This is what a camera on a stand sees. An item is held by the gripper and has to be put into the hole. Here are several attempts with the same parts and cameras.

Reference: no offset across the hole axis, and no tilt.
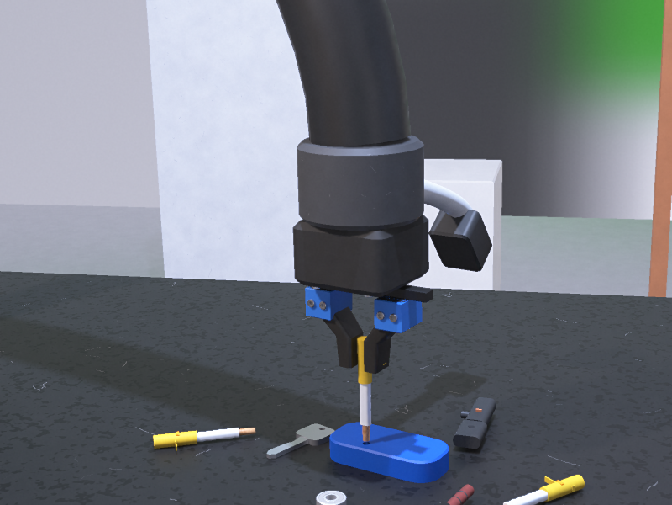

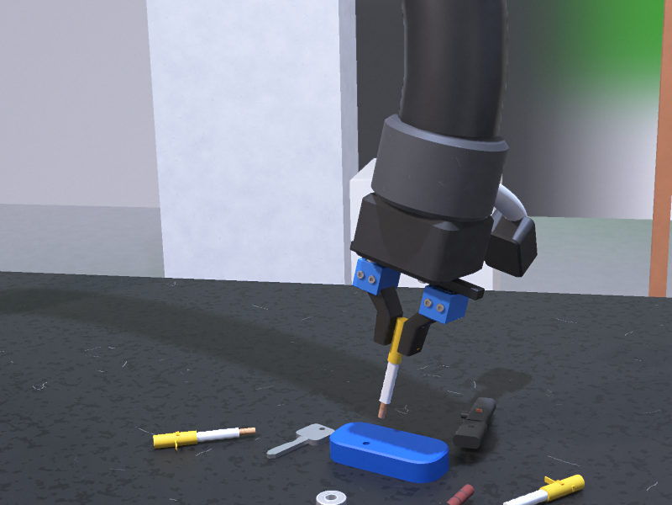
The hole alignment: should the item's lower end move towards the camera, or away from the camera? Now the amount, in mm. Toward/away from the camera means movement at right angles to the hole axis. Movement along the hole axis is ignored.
13 mm towards

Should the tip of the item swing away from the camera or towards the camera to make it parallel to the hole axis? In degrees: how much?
2° towards

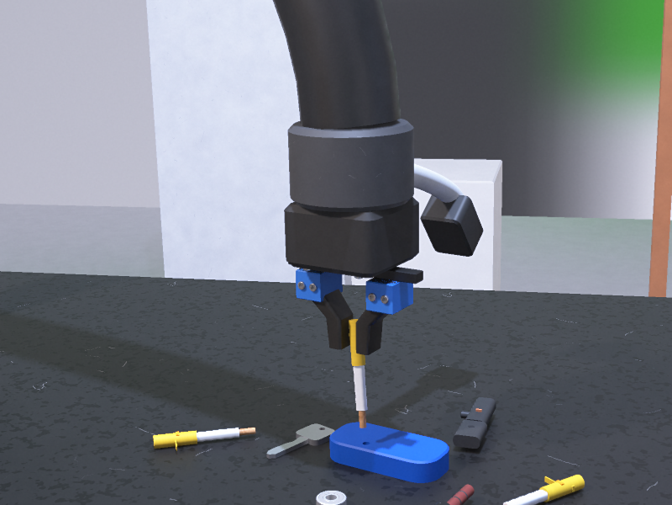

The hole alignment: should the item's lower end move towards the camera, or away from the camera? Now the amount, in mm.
2 mm away

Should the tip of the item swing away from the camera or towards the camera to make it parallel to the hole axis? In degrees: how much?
12° away
